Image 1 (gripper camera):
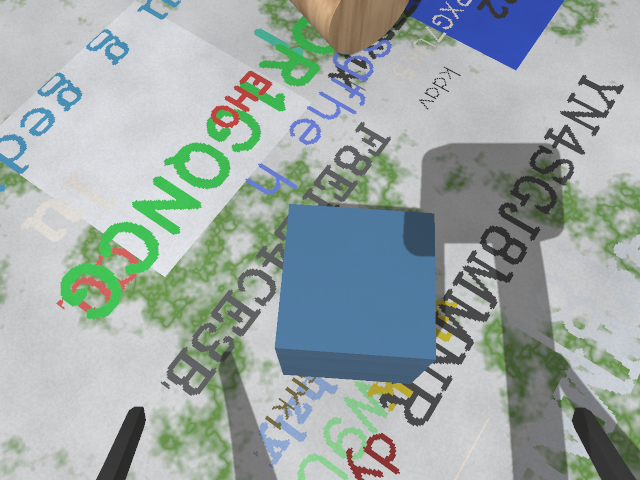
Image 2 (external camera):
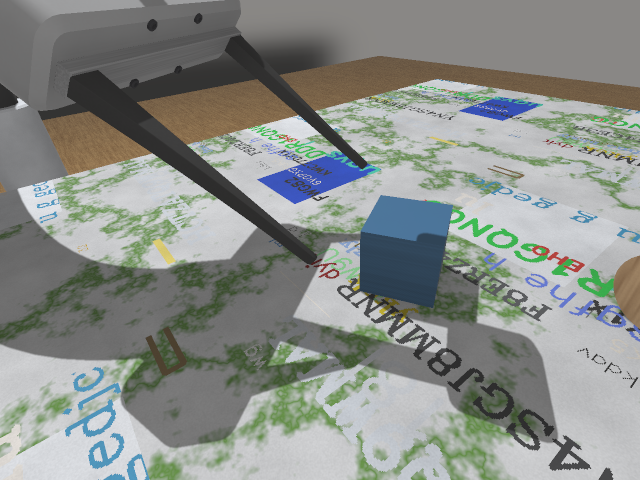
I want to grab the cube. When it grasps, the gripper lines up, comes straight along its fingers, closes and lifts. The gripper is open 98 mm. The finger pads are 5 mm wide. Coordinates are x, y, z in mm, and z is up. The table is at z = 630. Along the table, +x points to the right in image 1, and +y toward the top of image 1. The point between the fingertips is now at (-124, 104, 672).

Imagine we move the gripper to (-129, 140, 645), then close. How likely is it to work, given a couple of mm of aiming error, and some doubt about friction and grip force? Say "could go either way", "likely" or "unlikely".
likely
